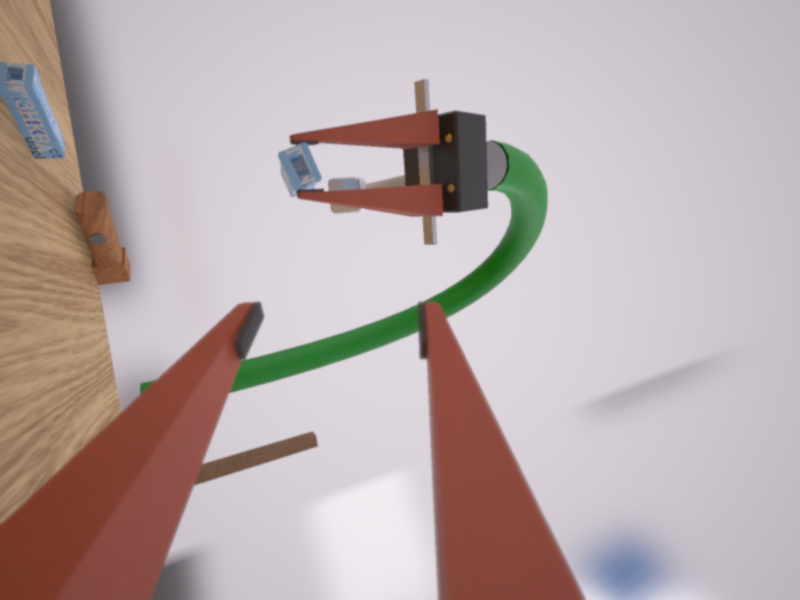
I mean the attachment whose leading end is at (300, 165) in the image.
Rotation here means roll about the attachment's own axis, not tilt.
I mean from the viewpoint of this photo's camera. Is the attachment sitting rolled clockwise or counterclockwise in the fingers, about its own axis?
Counterclockwise

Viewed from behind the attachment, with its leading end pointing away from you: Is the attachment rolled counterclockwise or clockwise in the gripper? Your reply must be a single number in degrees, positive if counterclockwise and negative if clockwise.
-17.4
